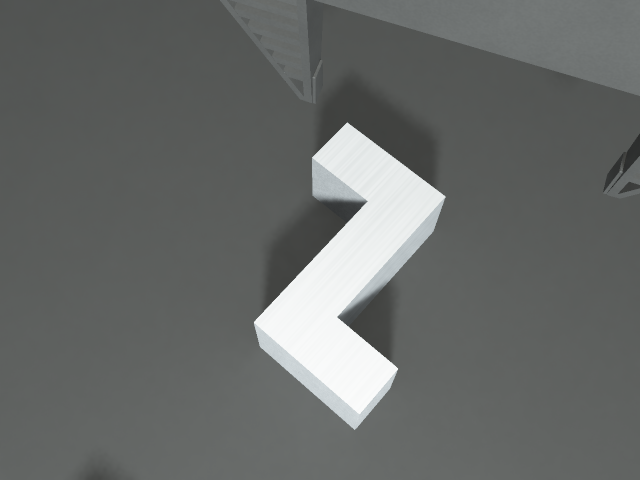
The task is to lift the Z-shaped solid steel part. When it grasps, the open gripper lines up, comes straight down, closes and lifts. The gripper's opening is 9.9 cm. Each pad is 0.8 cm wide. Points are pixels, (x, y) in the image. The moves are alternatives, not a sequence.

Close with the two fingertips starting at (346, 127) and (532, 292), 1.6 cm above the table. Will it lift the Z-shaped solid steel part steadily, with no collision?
No

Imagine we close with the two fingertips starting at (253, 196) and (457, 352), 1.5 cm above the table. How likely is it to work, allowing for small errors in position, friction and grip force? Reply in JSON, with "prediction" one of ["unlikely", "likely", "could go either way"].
{"prediction": "likely"}

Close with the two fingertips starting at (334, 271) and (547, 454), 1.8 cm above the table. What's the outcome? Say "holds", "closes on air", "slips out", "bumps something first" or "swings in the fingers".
bumps something first
